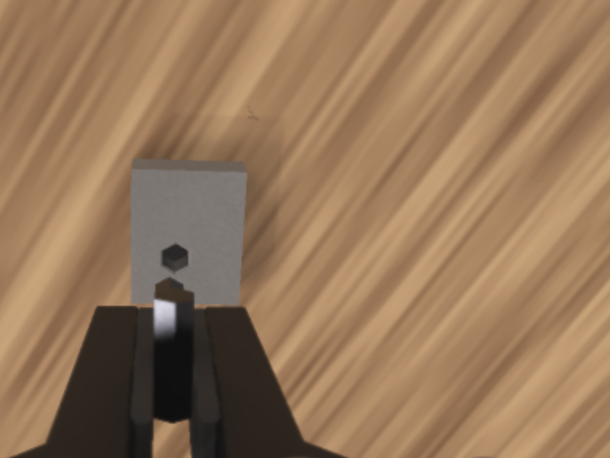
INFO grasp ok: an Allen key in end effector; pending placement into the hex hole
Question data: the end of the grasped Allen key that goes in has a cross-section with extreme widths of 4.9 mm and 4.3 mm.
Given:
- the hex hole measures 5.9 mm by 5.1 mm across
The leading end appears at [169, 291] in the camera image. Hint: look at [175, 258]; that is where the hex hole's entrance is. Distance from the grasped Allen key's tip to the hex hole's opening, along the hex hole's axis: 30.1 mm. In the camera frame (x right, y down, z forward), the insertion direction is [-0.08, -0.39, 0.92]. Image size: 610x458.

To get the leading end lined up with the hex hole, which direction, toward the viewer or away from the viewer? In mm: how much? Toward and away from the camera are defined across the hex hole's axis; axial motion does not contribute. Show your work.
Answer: Leading end at [169, 291], hex hole at [175, 258]
Gap along the axis ≈ 30.1 mm
Pushed straight in, it lands at [167, 225]
Its miss has a component of 33.1 px toward the viewer
Scale that way ≈ 4.94 px/mm
Offset = 33.1 / 4.94 = 6.7 mm
Answer: Away, 6.7 mm

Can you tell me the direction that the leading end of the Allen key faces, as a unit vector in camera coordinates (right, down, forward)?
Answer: [-0.08, -0.33, 0.94]

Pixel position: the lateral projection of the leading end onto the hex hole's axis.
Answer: [179, 329]

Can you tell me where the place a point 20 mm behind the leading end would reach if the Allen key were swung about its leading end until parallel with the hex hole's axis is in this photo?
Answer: [171, 354]
